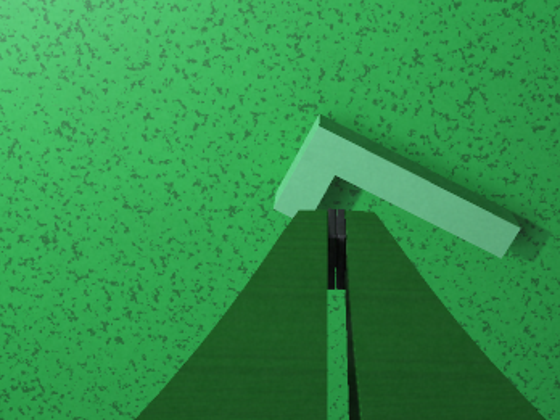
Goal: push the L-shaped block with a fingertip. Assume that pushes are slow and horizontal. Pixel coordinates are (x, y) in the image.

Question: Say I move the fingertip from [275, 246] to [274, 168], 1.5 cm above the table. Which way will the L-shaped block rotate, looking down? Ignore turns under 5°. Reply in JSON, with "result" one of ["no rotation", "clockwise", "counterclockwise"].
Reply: {"result": "clockwise"}
